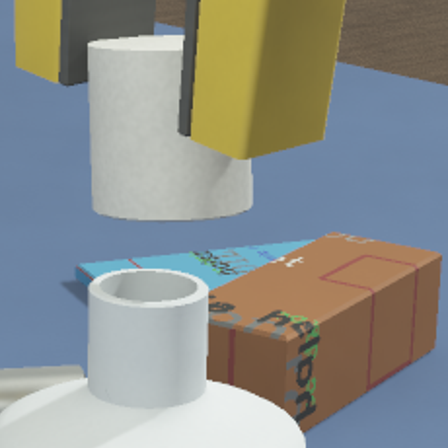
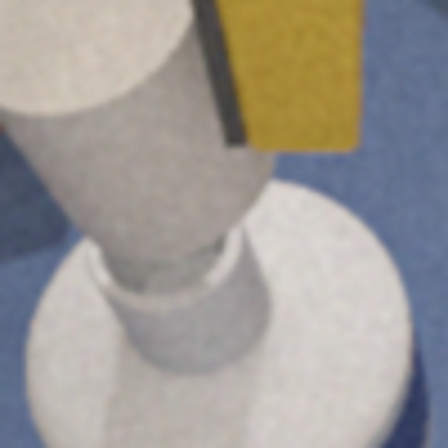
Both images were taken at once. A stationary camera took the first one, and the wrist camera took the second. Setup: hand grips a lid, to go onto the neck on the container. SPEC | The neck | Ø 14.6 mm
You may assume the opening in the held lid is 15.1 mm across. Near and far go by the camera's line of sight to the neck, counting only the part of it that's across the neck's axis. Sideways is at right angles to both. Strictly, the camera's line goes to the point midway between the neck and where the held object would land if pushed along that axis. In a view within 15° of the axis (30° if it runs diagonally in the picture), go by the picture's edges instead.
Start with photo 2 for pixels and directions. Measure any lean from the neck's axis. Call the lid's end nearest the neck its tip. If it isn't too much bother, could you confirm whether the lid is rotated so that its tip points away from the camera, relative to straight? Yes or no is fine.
No
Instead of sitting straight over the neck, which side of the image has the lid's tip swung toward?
Right
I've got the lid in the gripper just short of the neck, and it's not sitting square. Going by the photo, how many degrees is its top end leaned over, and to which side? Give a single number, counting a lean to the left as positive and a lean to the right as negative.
4°
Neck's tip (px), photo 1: [148, 285]
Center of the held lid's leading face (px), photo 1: [172, 208]
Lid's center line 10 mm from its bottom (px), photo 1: [170, 123]
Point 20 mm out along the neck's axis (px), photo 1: [151, 123]
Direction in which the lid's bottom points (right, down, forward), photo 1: [0.01, 0.97, 0.25]
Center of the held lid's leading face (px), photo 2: [170, 167]
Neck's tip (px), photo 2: [162, 238]
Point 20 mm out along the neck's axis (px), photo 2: [94, 103]
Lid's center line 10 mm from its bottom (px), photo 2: [125, 91]
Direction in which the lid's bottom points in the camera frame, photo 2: [0.20, 0.39, 0.90]
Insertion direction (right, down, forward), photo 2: [0.10, 0.36, 0.93]
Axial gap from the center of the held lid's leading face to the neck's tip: 10 mm
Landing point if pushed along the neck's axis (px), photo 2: [201, 234]
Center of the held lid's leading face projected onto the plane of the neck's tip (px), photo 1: [170, 292]
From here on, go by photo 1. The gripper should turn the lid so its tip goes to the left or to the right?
So the tip goes to the left.
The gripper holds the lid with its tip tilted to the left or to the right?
The tip is tilted to the right.
